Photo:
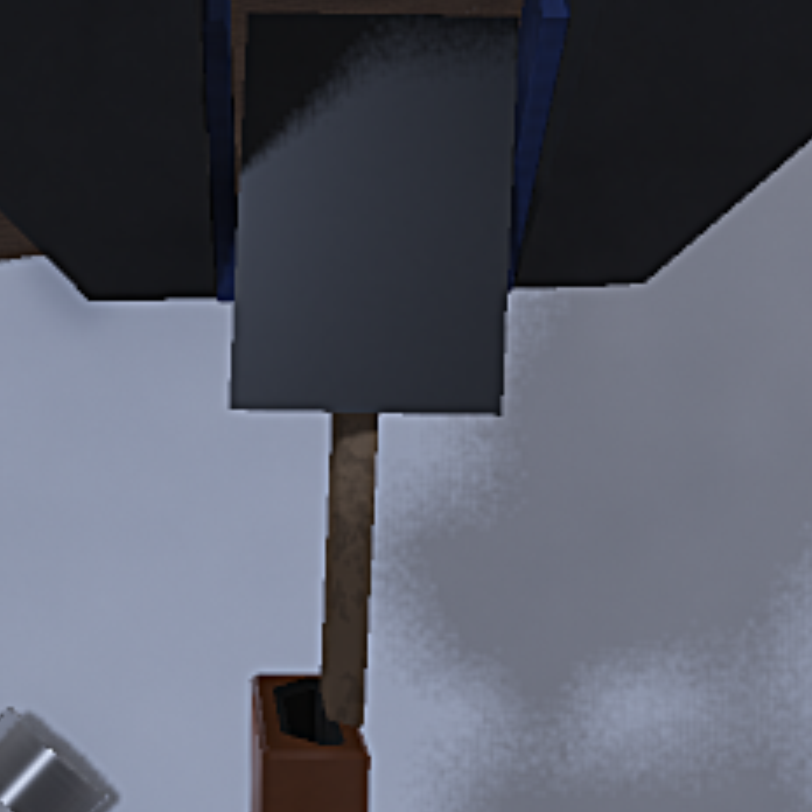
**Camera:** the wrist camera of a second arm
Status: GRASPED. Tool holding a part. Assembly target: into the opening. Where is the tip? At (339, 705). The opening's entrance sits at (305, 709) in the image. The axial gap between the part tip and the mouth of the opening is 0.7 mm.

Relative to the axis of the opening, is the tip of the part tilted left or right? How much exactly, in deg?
left, 1°
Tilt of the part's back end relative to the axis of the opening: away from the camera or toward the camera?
away
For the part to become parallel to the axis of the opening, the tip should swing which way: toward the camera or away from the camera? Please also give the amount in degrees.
away, 5°
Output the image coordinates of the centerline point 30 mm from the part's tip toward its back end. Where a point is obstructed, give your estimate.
(361, 222)
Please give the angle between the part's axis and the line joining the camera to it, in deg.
79°
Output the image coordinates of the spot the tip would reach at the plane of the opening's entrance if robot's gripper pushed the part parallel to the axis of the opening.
(339, 716)
